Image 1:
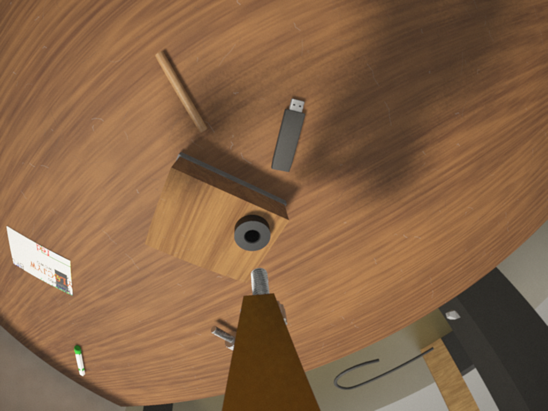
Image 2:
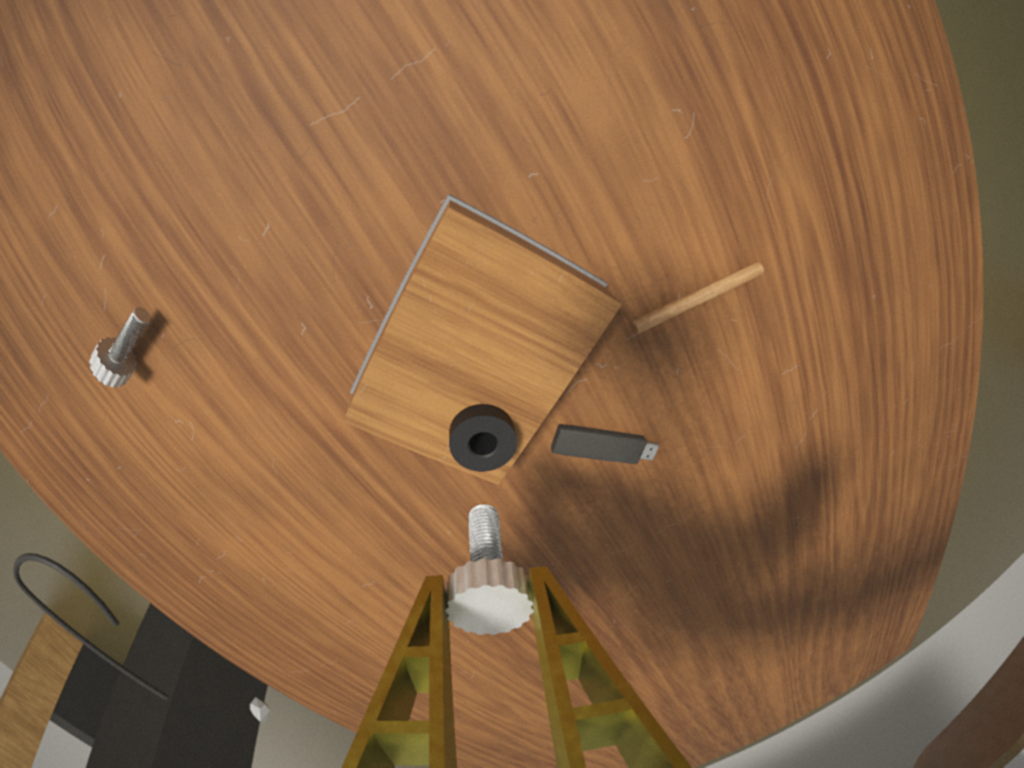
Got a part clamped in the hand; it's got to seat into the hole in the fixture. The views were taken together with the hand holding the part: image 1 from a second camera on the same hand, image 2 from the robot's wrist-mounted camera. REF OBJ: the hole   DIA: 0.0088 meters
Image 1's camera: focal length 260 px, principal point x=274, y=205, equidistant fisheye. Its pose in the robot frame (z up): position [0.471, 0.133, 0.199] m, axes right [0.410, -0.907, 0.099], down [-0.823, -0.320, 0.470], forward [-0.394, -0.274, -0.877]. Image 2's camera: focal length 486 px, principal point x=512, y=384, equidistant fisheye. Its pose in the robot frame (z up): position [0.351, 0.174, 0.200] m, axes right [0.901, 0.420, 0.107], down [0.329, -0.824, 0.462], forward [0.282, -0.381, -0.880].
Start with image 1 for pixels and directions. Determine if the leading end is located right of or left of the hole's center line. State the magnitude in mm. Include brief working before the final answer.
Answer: Leading end at x=259, y=273, hole at x=252, y=236
Gap along the axis ≈ 29.2 mm
Pushed straight in, it lands at x=256, y=238
Its miss has a component of 4.0 px right
Scale that way ≈ 1.72 px/mm
Offset = 4.0 / 1.72 = 2.3 mm
Answer: 2.3 mm right
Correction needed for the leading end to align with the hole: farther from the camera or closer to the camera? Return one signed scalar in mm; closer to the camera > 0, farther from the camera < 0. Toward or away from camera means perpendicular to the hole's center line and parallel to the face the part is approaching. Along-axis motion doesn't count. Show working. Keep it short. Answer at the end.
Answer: Image 1: leading end at x=259, y=273, hole at x=252, y=236
Image 2: leading end at x=483, y=514, hole at x=483, y=444
Let g be the gap along the axis, d the offset away from image 1's camera, and s the offset to the right in image 1
s ≈ 2.3 mm
In image 1 it looks 18.1 mm out along the axis: 0.57 g + 0.82 d - 0.01 s = 18.1
In image 2 it looks -1.8 mm across the axis (right is positive): -1.0 d - 0.05 s = -1.8
Solving: g = 29.4 mm, d = 1.7 mm
Answer: +1.7
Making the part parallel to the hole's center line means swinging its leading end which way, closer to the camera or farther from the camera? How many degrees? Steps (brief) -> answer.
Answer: If it were straight, the part would be seen about 43° from end-on
It's seen about 44° from end-on
Its back end leans 44 - 43 = 1° farther from the camera, so its leading end points closer to the camera
Answer: 1° farther
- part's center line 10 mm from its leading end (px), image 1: x=260, y=287
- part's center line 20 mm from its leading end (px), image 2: x=487, y=571
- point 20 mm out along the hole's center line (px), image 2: x=487, y=485
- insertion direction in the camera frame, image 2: [-0.11, -0.46, 0.88]
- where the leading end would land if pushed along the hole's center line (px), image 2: x=478, y=451
